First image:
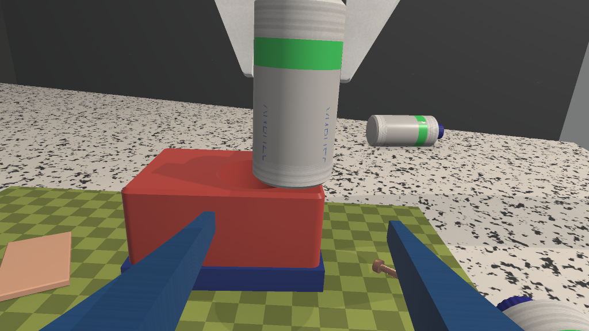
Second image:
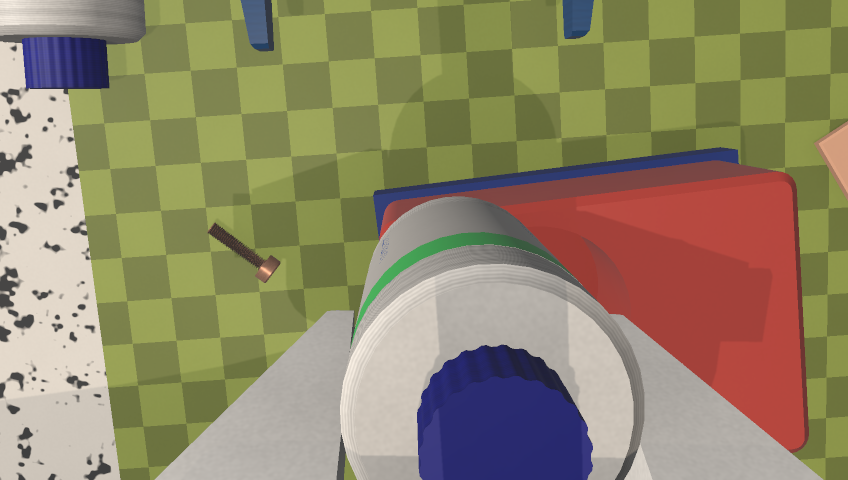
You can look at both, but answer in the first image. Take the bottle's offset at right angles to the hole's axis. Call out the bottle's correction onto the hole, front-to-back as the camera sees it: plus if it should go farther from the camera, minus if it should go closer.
+11.7 mm
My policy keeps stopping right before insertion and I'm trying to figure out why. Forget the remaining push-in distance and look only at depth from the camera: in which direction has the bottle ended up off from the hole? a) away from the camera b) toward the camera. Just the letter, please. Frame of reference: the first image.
b
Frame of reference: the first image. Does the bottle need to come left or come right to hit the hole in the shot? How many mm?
Left, 17.5 mm
